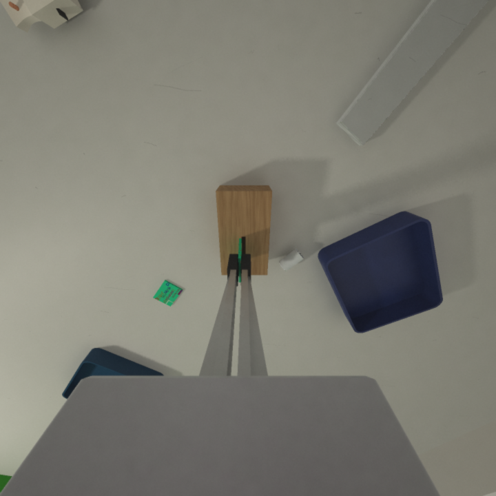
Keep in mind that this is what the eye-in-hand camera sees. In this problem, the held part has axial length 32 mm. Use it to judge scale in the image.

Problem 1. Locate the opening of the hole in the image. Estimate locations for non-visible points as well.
(243, 249)

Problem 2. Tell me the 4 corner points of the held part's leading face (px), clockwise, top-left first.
(239, 238), (241, 238), (241, 260), (239, 260)

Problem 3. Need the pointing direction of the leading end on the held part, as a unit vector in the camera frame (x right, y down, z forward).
[-0.01, -0.51, 0.86]

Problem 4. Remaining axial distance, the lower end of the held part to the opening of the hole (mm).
0.9 mm

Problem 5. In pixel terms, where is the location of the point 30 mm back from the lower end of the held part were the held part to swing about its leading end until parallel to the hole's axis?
(239, 267)

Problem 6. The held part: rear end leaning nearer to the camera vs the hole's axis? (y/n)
no

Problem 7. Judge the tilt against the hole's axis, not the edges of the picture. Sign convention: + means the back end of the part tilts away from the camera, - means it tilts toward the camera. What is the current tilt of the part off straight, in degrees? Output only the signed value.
+4

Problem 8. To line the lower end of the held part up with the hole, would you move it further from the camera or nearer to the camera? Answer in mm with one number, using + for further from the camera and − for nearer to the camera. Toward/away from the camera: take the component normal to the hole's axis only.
-0.3

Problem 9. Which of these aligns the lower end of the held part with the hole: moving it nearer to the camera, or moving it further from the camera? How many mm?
nearer, 0.3 mm

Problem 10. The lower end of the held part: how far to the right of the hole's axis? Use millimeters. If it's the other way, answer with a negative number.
-2.9

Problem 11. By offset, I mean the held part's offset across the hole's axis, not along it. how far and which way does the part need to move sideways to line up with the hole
2.9 mm right

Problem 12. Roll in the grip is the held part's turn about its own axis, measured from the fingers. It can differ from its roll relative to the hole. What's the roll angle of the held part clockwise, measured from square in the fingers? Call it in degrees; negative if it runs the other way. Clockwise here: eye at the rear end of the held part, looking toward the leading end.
0

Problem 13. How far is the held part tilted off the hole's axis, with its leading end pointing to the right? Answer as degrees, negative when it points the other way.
-1
